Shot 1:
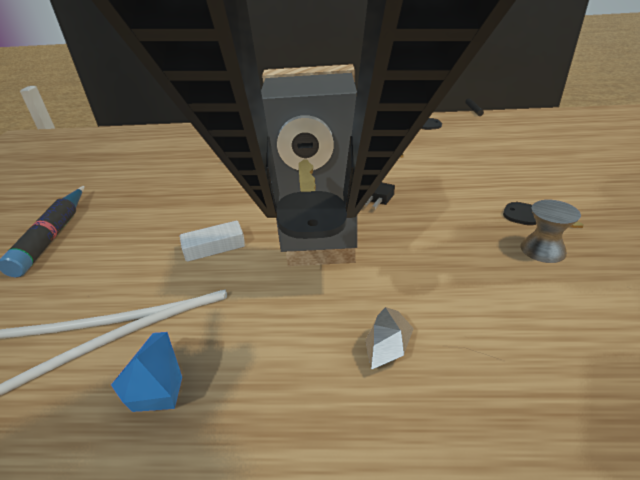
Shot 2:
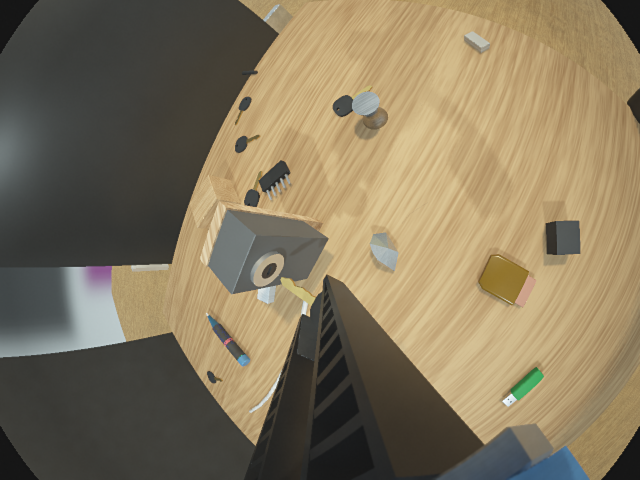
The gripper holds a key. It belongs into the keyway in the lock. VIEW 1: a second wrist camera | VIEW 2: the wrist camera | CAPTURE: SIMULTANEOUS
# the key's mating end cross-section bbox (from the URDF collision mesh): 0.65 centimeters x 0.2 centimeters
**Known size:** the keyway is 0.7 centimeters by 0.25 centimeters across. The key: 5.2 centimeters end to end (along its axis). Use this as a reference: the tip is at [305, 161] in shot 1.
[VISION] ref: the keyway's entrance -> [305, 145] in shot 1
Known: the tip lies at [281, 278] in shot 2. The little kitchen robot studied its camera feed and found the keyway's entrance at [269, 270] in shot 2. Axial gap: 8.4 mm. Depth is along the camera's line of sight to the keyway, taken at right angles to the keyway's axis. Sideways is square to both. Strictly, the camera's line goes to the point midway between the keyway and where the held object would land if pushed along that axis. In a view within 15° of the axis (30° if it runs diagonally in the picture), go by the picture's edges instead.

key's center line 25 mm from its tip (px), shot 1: [309, 192]
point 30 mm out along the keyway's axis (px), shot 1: [304, 176]
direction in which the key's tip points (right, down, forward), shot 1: [-0.08, -0.64, 0.77]
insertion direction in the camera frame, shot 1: [-0.01, -0.59, 0.81]
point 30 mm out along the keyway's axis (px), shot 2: [302, 300]
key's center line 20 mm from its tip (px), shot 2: [306, 295]
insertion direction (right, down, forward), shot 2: [-0.74, -0.52, 0.44]
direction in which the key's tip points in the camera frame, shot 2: [-0.80, -0.46, 0.40]
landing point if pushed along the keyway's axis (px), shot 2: [273, 270]
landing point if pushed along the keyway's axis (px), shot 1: [305, 153]
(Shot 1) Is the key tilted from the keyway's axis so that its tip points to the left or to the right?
left
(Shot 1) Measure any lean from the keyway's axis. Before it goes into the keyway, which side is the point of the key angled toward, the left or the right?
It's angled toward the left.
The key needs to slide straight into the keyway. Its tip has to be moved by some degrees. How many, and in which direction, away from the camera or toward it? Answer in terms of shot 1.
3 degrees, away from the camera.
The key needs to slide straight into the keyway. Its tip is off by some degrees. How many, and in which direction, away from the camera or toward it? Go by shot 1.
3 degrees, toward the camera.
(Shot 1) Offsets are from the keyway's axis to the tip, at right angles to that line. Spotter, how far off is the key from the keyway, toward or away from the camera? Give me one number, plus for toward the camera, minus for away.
-3.9 mm
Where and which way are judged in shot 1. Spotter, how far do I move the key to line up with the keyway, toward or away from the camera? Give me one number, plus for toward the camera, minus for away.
+3.9 mm
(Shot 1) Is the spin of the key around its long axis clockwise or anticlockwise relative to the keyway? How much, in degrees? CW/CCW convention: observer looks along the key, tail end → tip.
3 deg clockwise
